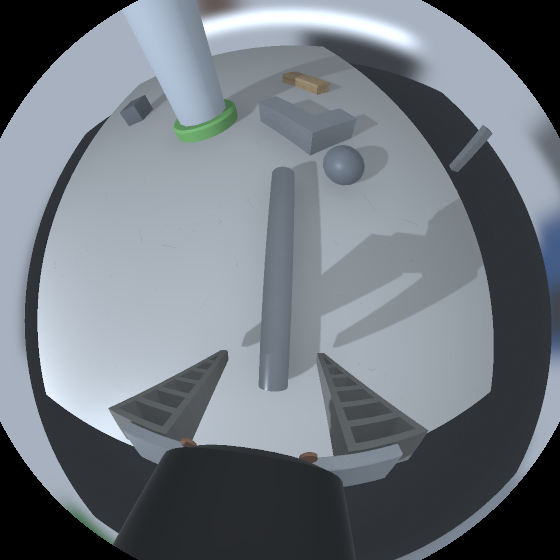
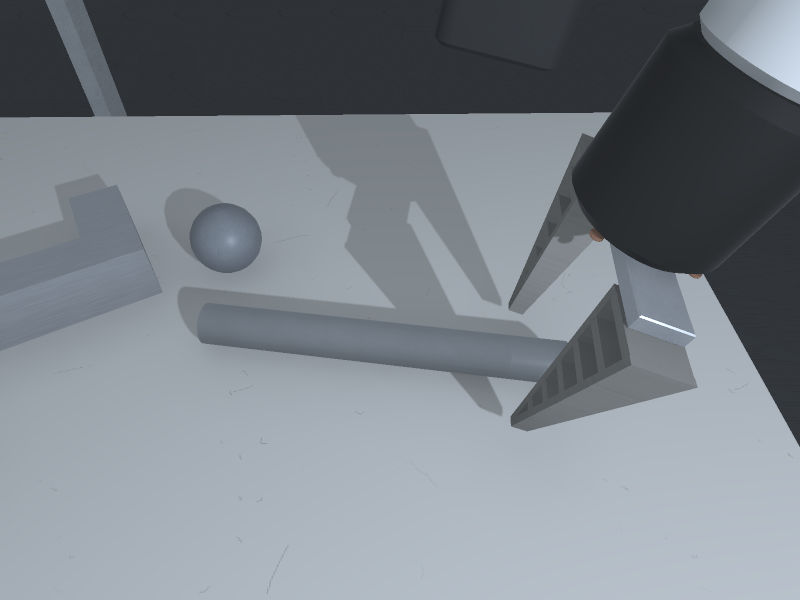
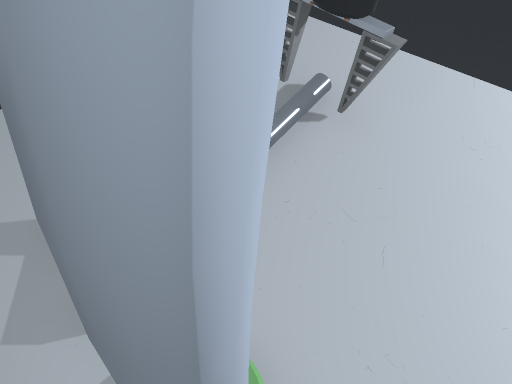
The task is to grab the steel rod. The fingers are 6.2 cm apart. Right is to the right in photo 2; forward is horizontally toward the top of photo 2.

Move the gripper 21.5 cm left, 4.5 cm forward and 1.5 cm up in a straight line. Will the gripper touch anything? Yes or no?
Yes
